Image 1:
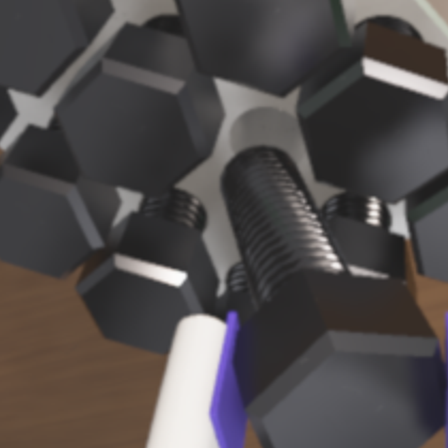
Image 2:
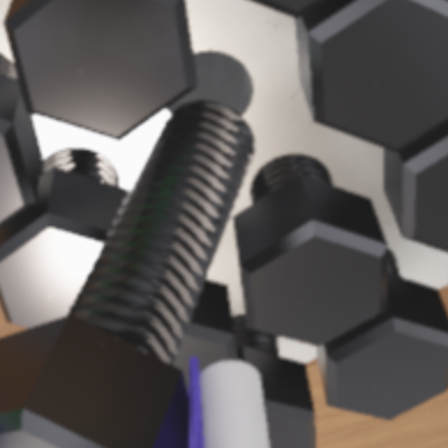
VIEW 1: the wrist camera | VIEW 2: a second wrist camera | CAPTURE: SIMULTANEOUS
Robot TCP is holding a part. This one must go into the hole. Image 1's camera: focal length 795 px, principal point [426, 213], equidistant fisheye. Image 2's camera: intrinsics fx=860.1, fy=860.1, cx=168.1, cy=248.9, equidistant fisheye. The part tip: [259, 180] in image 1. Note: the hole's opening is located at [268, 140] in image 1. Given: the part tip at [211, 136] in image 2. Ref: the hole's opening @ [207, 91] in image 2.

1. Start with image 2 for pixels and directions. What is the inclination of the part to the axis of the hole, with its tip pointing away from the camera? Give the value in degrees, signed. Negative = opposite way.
-5
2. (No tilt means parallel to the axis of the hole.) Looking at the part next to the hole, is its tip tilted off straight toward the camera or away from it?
Its tip is tilted off toward the camera.
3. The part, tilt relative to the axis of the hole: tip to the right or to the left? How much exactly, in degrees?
20 degrees right
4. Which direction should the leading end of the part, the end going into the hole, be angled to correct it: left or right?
left
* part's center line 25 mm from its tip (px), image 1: [279, 231]
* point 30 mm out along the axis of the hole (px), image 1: [250, 212]
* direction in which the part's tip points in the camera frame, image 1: [-0.35, -0.47, 0.81]
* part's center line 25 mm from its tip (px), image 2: [175, 215]
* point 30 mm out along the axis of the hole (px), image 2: [217, 163]
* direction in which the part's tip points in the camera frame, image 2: [0.30, -0.69, 0.66]
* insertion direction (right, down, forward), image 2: [-0.03, -0.62, 0.78]
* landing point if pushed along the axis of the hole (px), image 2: [205, 94]
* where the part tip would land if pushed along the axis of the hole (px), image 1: [269, 138]
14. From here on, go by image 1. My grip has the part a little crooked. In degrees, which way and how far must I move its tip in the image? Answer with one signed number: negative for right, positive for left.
-16°
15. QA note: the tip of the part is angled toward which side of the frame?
Left
